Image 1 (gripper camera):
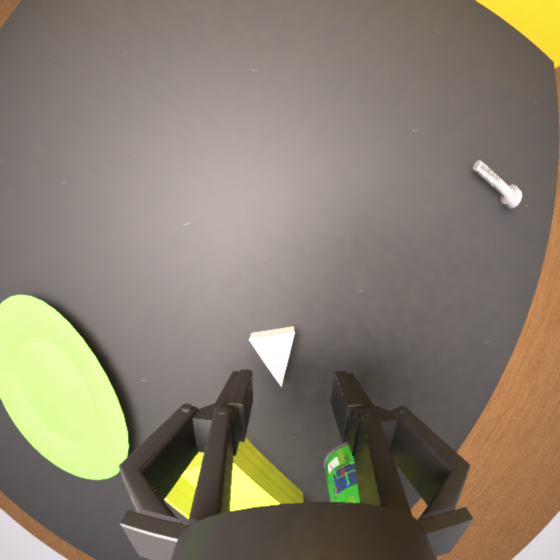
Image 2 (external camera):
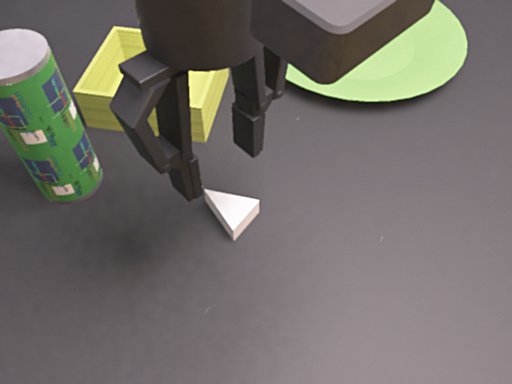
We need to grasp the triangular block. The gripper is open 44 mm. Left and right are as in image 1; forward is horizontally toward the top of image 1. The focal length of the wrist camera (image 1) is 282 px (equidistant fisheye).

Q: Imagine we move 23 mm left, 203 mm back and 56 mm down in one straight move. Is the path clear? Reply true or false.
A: false

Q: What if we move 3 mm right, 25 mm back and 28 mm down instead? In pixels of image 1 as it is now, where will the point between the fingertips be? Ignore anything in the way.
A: [295, 400]

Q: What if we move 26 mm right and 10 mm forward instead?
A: [340, 370]
